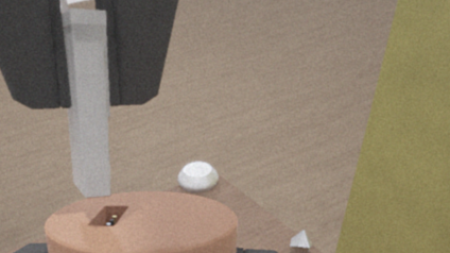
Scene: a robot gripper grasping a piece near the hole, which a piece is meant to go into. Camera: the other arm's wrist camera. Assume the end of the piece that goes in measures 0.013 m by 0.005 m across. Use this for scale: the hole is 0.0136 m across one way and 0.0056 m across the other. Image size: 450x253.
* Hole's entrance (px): x=109, y=215
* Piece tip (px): x=91, y=189
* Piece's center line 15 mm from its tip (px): x=86, y=107
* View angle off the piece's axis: 77°
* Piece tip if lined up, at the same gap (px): x=106, y=185
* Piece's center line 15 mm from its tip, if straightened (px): x=83, y=108
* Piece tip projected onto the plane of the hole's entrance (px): x=94, y=220

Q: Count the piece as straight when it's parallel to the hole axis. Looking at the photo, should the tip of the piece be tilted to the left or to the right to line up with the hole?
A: To the right.

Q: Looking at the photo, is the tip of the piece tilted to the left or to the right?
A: To the left.

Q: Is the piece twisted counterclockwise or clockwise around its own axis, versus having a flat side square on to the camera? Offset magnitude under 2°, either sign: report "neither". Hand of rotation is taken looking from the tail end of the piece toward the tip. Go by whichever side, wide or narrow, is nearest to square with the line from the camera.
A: Counterclockwise

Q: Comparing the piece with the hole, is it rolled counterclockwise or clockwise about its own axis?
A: Counterclockwise

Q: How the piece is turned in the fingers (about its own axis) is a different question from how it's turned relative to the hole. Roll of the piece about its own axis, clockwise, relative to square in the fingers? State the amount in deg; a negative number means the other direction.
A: 0

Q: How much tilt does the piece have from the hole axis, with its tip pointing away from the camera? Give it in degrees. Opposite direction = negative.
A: -1

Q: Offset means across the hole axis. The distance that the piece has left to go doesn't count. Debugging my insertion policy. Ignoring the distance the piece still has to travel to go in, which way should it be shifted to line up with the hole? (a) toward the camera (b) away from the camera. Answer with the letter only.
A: b

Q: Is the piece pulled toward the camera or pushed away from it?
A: pulled
